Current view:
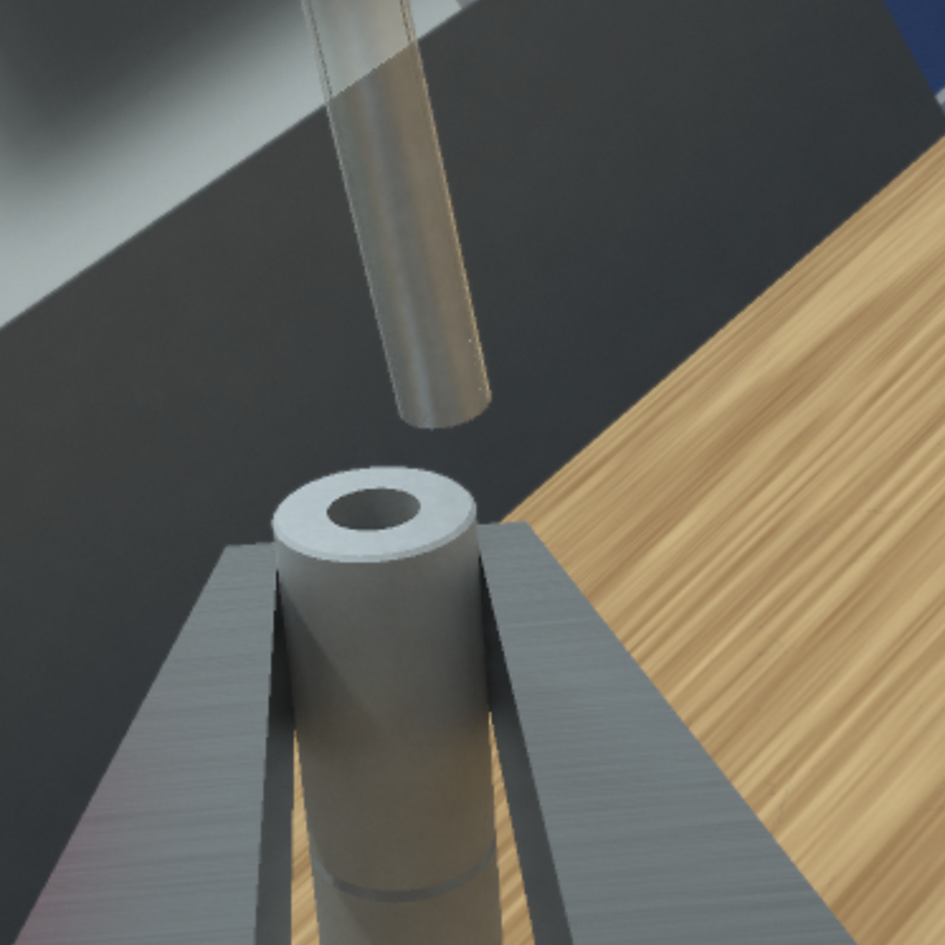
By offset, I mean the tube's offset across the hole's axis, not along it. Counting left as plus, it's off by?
-6 mm

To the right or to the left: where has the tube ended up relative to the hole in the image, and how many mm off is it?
To the right, 6 mm

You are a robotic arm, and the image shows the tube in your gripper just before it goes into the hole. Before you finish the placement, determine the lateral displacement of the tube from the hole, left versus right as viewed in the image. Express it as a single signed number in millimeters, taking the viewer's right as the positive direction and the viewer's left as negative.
+6 mm

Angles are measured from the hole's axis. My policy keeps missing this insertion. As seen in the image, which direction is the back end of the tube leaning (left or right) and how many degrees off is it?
Left, 8 degrees

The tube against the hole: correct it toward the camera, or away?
away

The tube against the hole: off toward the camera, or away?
toward the camera

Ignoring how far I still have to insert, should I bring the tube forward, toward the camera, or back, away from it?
I should bring it back.

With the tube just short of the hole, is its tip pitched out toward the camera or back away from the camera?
Back away from the camera
